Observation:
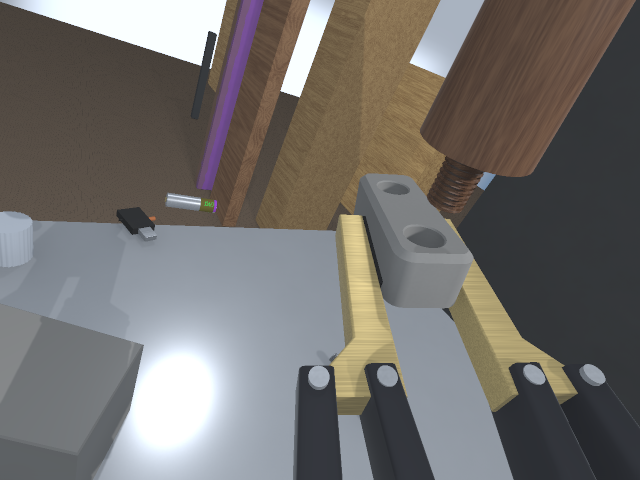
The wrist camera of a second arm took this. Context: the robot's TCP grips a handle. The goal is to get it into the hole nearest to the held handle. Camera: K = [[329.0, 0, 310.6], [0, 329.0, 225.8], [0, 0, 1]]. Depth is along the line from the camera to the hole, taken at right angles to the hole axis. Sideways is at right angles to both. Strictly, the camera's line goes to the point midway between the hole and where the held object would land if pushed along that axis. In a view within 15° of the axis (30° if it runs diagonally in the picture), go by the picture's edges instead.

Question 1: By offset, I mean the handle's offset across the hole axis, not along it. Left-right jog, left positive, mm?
2.2 mm
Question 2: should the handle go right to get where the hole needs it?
no
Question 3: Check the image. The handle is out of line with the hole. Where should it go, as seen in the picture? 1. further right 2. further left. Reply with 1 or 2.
2
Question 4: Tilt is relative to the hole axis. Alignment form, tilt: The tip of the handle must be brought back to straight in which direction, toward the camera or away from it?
The tip must be brought back 4° toward the camera.
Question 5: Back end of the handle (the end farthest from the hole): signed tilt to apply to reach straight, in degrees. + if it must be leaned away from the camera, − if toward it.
4°
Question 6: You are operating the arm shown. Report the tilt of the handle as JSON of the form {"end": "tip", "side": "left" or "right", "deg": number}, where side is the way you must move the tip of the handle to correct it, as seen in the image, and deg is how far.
{"end": "tip", "side": "right", "deg": 9}
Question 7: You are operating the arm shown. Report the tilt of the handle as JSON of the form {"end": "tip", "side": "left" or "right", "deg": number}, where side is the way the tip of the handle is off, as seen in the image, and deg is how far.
{"end": "tip", "side": "left", "deg": 9}
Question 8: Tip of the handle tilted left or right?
Left
